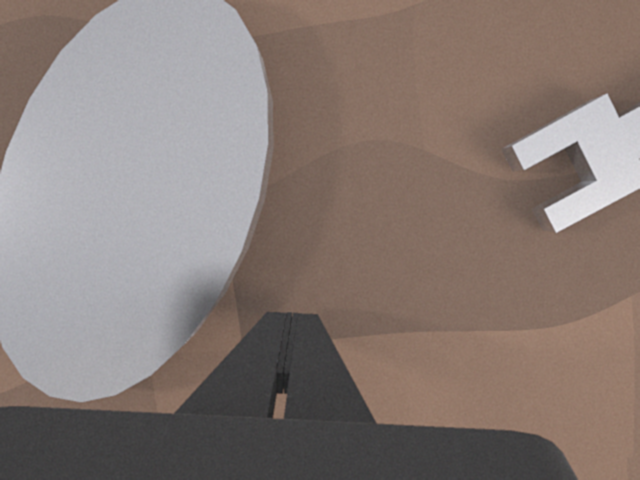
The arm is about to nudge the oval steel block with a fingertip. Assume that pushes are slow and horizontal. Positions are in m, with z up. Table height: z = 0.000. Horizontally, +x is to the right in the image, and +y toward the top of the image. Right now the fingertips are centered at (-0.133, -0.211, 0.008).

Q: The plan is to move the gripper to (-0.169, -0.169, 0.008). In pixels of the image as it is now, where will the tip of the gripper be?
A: (187, 201)

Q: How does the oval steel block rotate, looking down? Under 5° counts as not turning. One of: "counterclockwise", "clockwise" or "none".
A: counterclockwise

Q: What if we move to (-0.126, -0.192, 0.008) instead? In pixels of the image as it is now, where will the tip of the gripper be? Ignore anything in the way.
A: (315, 267)

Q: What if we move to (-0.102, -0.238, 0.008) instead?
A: (381, 397)

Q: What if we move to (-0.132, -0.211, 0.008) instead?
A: (297, 321)
